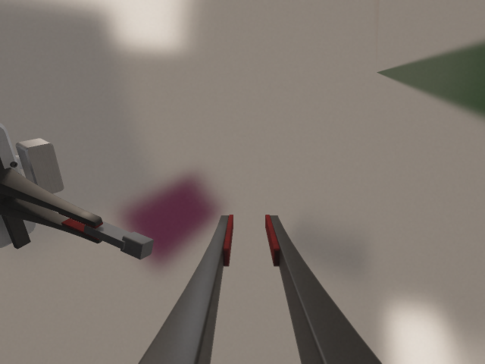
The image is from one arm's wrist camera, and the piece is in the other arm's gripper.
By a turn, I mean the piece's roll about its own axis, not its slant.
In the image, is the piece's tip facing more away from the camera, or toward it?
Toward

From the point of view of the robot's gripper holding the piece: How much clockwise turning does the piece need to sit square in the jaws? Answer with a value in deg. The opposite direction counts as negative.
19

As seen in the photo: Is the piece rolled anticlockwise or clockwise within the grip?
Clockwise

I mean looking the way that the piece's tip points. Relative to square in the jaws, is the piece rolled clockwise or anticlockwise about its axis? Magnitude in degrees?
Anticlockwise, 19 degrees
